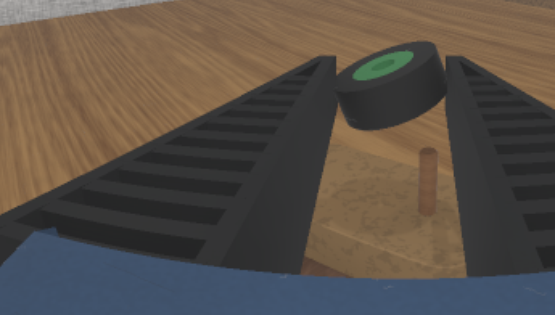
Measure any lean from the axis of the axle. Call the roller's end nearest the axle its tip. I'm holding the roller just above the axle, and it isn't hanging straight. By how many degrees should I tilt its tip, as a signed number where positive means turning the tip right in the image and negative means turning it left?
-20°
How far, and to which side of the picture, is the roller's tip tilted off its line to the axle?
20° to the right
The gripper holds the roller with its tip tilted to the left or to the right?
The tip is tilted to the right.
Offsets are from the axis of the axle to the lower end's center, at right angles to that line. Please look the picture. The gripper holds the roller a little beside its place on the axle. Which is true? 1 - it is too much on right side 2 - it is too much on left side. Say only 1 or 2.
2
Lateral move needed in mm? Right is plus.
9.5 mm
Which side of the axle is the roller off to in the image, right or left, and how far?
Left, 9.5 mm
